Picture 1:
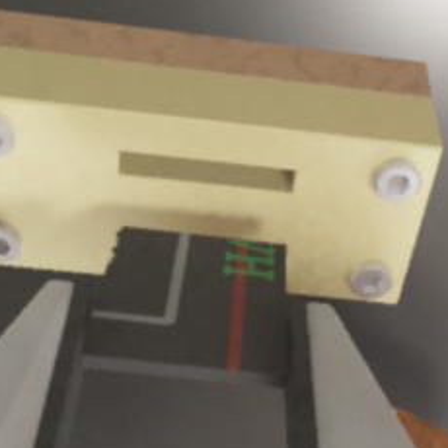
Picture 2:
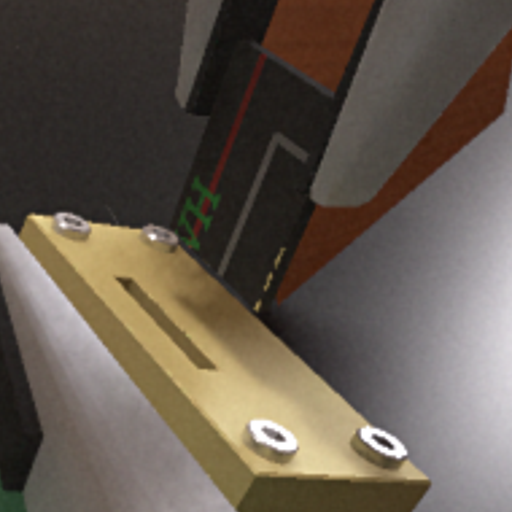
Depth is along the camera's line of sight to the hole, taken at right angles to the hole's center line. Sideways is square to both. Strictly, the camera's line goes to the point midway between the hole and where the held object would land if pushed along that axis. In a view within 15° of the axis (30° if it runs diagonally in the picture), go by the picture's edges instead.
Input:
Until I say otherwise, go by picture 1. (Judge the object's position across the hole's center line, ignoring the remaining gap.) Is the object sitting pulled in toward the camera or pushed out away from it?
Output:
Pushed out away from the camera, 4.6 mm.
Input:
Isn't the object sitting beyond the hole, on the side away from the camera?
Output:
Yes
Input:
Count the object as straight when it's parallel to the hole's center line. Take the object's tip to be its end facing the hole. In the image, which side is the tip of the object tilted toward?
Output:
Right
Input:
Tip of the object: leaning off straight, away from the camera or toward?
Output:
Away
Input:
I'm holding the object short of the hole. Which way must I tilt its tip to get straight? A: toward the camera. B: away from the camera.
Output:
A
